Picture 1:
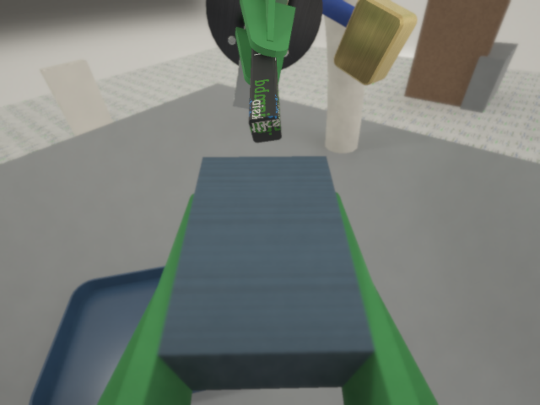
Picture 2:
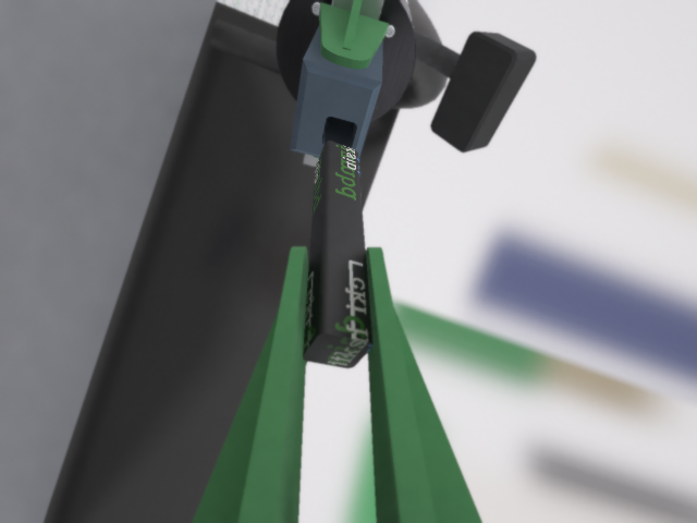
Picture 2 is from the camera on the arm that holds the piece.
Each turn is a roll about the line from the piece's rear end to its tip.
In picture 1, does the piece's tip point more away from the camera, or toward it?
toward
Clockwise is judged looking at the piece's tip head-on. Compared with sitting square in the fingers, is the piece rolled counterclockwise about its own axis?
yes
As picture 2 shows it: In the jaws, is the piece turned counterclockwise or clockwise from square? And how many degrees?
clockwise, 22 degrees
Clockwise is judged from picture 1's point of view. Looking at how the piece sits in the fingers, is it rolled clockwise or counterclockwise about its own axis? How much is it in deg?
counterclockwise, 22 degrees
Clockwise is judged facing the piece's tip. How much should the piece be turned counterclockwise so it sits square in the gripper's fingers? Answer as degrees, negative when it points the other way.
-22
